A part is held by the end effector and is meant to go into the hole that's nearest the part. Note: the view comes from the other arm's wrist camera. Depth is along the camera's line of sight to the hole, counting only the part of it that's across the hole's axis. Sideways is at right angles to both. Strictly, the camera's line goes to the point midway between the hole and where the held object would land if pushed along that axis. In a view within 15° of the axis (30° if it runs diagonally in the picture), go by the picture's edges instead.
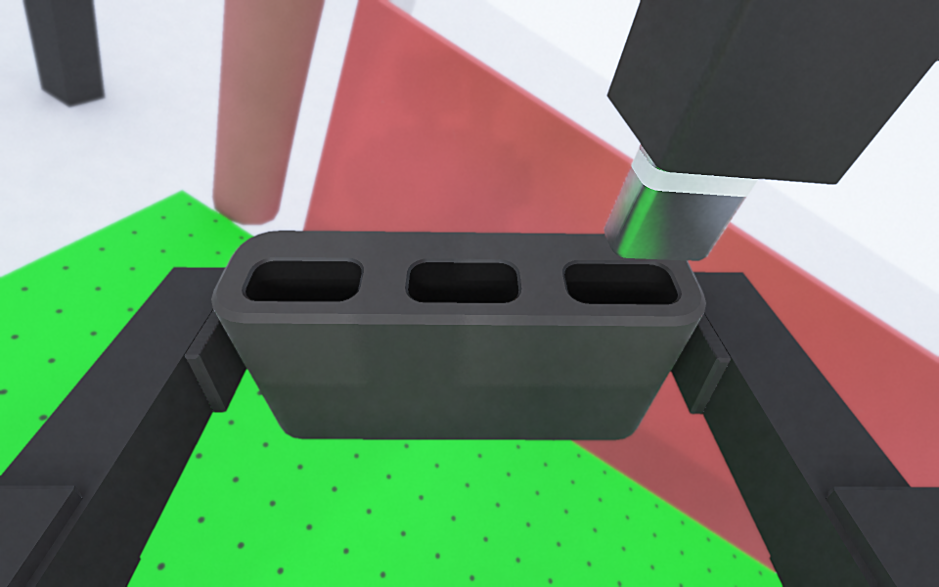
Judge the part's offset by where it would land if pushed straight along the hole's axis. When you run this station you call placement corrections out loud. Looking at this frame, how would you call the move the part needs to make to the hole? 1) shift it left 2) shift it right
1

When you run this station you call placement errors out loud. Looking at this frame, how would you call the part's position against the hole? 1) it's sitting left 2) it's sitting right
2

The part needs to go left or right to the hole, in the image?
Left

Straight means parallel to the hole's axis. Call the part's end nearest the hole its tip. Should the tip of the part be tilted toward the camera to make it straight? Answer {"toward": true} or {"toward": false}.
{"toward": false}

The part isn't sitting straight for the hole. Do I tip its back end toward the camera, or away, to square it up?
Toward

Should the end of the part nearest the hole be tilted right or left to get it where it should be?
right

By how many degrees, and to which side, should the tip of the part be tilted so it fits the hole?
6° to the right

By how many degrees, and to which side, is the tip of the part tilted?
6° to the left

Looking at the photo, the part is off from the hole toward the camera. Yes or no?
No

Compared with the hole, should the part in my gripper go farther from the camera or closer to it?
It should go closer to the camera.

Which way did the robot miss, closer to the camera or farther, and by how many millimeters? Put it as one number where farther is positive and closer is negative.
+1.6 mm

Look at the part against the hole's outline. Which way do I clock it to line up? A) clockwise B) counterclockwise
A

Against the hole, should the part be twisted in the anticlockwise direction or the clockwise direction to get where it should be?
clockwise
